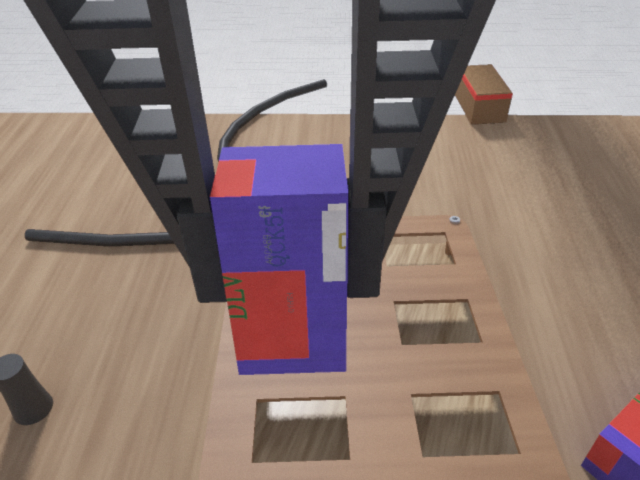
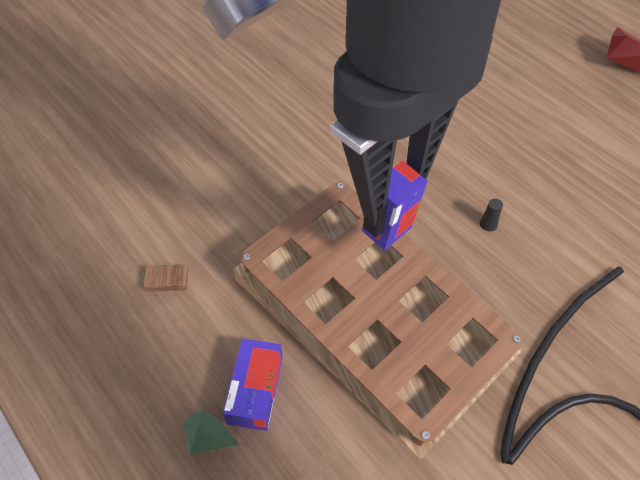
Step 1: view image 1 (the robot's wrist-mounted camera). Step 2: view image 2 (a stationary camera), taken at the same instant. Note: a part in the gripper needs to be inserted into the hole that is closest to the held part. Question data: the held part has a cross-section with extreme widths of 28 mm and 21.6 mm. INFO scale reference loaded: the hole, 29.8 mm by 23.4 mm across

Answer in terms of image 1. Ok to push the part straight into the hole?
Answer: Yes. It's lined up and straight, so push it straight in.

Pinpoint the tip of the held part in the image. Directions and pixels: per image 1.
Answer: [293, 342]

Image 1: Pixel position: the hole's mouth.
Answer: [301, 427]

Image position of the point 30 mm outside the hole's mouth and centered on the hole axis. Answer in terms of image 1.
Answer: [296, 364]

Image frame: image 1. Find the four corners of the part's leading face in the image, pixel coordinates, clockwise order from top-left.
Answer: [245, 316], [341, 313], [346, 371], [238, 375]

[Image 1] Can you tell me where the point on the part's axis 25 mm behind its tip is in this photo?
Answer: [288, 273]

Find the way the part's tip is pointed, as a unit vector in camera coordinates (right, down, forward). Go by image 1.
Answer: [0.02, 0.80, 0.60]

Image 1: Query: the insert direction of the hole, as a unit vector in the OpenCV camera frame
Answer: [0.02, 0.80, 0.60]

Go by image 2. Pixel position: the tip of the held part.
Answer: [386, 229]

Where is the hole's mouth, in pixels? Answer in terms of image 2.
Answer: [378, 257]

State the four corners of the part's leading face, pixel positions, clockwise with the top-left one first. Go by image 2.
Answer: [361, 230], [389, 208], [411, 227], [384, 250]

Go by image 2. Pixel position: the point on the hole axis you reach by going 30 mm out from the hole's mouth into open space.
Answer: [384, 237]

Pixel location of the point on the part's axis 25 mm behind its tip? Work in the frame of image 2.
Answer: [392, 209]

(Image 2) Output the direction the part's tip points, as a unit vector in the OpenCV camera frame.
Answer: [-0.06, 0.51, 0.86]

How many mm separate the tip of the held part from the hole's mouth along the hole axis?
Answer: 39.5 mm

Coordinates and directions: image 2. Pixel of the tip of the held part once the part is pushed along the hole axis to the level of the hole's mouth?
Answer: [379, 257]

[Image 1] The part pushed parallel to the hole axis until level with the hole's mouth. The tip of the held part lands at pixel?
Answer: [299, 428]
